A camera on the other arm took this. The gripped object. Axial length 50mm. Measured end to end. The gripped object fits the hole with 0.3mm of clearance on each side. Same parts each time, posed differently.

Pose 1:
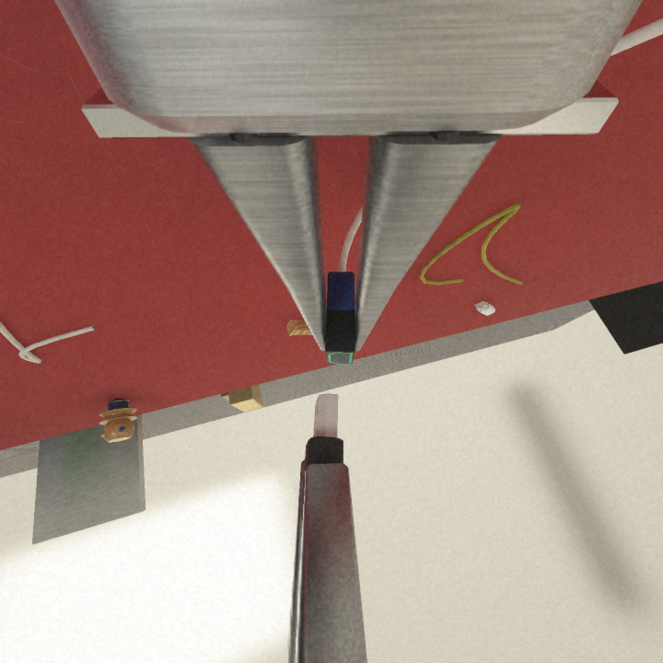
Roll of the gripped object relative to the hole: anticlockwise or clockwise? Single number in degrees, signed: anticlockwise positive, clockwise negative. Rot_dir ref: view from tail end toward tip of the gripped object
-10
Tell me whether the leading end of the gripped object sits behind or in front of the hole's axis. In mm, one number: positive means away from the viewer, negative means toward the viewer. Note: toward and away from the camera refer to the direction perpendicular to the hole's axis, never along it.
4.0

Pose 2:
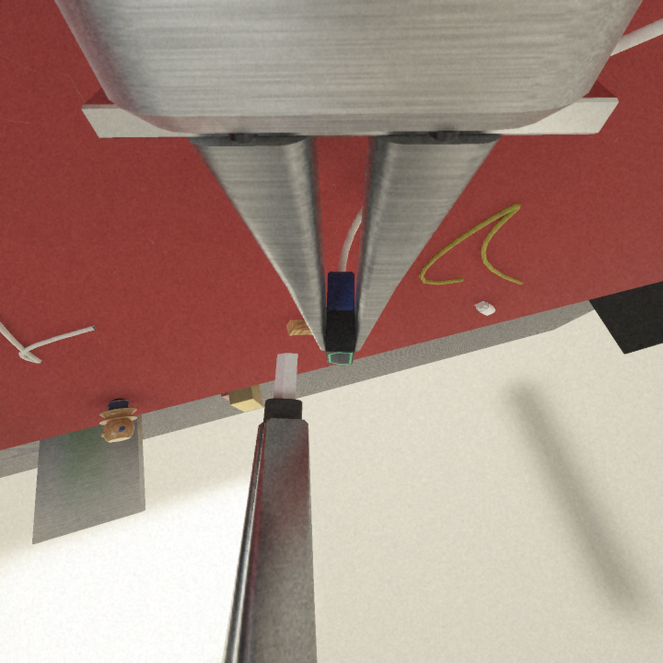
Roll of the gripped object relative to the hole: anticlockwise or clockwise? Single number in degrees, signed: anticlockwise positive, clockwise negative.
-9
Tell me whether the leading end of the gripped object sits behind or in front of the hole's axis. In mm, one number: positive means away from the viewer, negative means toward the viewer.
-8.8

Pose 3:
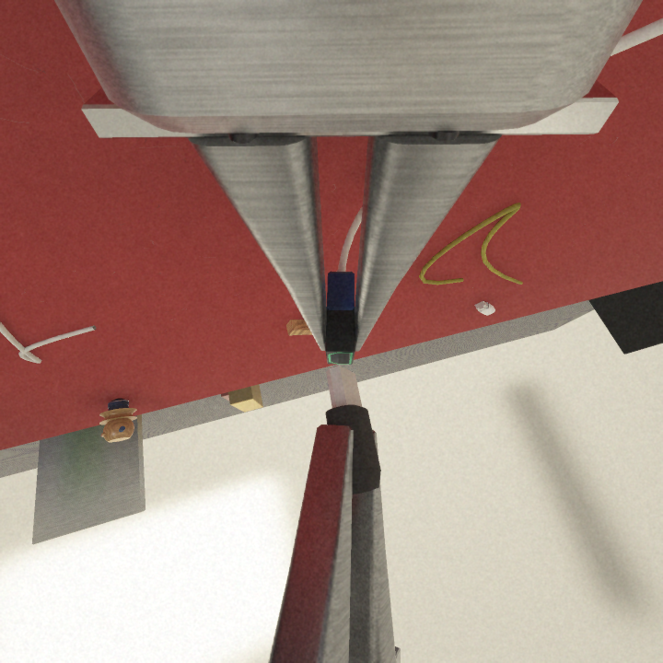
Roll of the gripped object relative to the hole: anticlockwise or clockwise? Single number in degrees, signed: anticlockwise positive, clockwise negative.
25
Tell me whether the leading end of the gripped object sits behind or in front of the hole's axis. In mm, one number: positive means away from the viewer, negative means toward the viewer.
5.5
